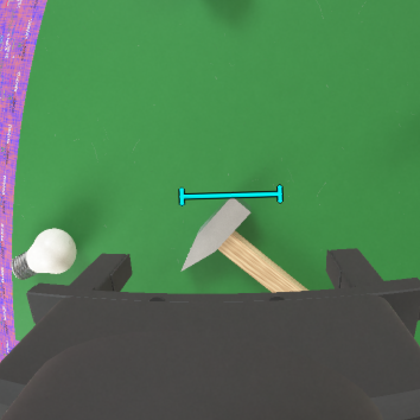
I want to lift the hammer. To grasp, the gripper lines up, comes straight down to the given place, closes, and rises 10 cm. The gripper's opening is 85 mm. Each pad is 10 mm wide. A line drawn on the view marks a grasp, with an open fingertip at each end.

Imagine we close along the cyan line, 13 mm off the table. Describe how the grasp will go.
It slips out as the fingers close.
